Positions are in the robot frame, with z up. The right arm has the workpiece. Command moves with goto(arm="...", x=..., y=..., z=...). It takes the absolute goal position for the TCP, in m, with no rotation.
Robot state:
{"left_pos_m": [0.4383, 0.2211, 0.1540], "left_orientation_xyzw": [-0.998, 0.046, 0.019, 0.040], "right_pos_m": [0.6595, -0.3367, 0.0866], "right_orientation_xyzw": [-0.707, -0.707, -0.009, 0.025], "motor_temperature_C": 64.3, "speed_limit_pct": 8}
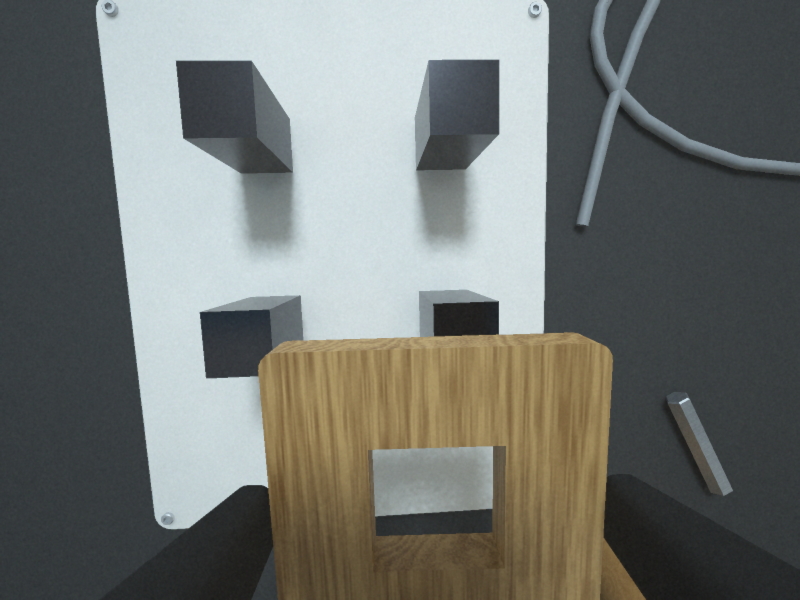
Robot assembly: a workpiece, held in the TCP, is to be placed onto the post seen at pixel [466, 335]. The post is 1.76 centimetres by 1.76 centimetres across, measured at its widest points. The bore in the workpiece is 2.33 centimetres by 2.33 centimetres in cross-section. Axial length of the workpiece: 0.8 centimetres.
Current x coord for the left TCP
0.4383
